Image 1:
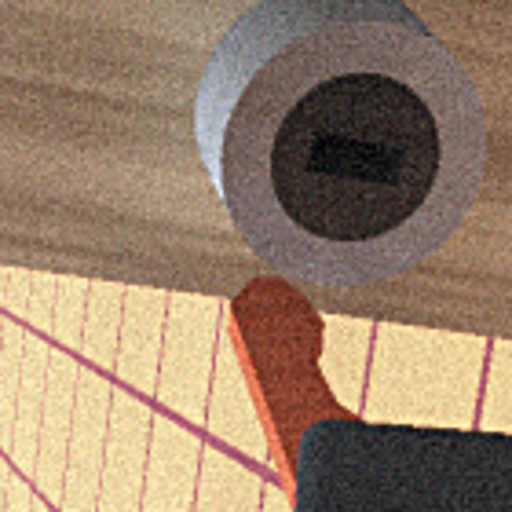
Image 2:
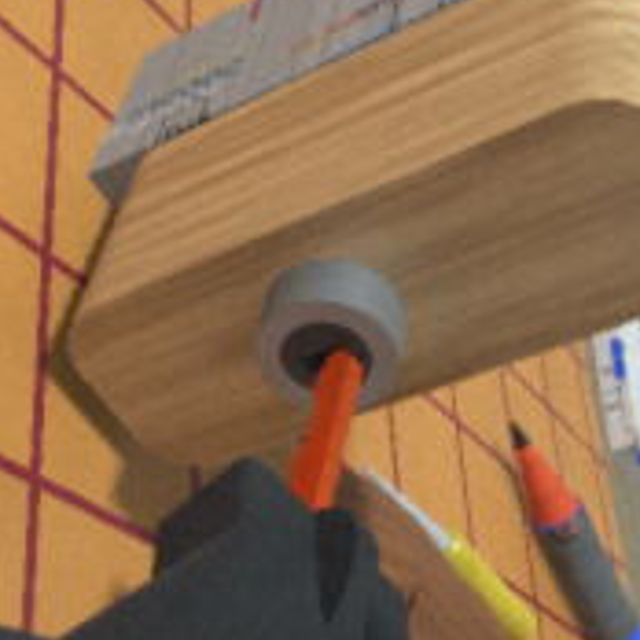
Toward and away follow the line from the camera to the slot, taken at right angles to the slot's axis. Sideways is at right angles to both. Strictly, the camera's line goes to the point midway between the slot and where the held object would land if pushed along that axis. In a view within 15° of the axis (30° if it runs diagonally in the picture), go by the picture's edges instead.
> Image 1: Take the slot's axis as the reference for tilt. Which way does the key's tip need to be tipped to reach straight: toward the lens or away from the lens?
Away from the lens, by 3.2°.
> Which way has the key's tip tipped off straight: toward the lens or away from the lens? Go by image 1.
Toward the lens, by 3.2°.
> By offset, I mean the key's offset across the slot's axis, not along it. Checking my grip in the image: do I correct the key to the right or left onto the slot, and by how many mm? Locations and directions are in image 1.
Right, 10 mm
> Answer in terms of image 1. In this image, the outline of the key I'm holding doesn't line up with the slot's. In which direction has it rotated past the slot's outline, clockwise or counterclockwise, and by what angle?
Counterclockwise, 12.4°.
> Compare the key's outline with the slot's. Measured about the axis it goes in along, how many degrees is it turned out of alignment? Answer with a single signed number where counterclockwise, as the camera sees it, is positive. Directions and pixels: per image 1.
+12.4 degrees
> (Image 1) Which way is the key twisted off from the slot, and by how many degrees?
Counterclockwise, 12.4°
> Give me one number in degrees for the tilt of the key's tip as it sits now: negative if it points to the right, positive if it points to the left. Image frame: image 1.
-2.8°
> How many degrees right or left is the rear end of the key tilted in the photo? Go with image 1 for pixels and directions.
2.8° left.
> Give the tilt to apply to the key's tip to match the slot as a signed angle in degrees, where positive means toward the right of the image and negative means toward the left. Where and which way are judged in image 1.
-2.8°
